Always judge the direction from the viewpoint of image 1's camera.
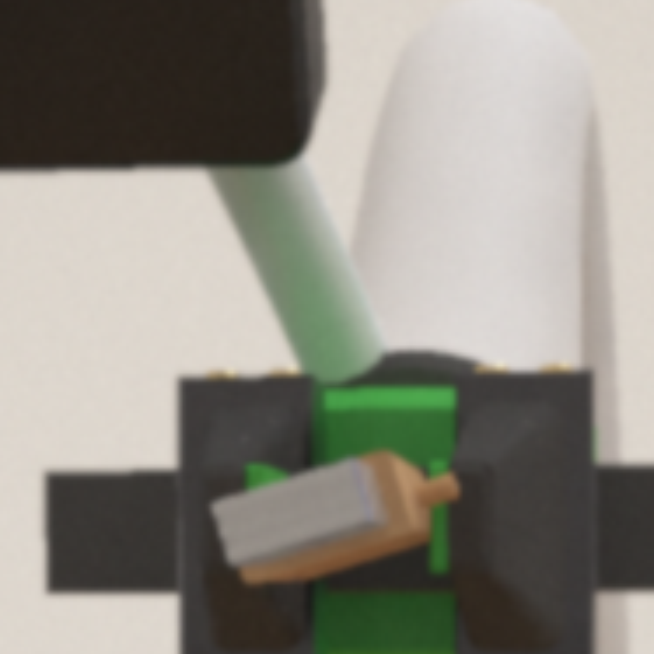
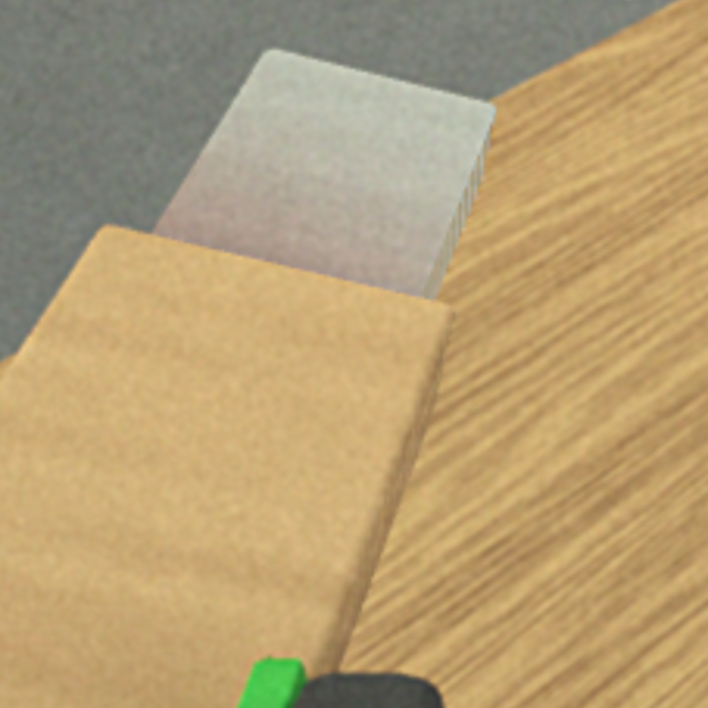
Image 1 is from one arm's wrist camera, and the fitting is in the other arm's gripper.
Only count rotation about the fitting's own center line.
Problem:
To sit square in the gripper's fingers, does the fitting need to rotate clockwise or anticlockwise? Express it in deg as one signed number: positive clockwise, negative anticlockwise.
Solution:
17
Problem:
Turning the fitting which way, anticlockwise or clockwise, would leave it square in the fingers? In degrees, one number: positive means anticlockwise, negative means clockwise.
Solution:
-17
